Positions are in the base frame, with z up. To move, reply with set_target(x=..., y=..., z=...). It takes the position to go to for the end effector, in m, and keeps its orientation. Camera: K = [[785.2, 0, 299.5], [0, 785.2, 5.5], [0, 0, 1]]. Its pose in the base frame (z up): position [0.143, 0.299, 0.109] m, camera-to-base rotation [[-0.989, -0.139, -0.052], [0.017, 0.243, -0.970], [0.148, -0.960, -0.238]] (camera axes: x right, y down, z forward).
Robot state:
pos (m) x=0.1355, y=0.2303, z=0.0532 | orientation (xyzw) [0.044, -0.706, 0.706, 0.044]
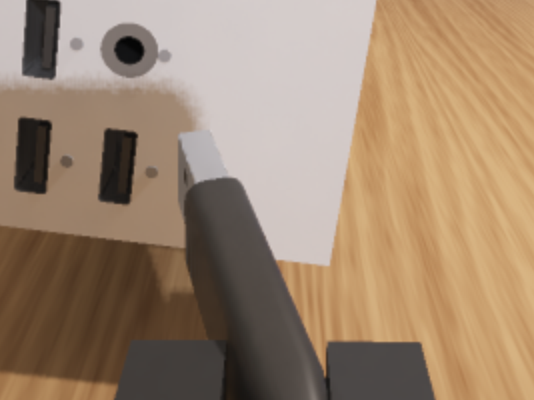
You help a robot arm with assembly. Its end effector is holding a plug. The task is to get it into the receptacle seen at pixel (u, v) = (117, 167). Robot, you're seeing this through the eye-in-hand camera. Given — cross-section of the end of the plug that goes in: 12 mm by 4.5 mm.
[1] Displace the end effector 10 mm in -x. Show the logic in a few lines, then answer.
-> Now at x=0.1355, y=0.2303, z=0.0532
Move by x=-0.0100, y=0.0000, z=0.0000
x: 0.1355 - 0.0100 = 0.1255
y: 0.2303 + 0.0000 = 0.2303
z: 0.0532 + 0.0000 = 0.0532
=> set_target(x=0.1255, y=0.2303, z=0.0532)

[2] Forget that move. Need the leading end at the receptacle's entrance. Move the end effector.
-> set_target(x=0.1480, y=0.2177, z=0.0453)
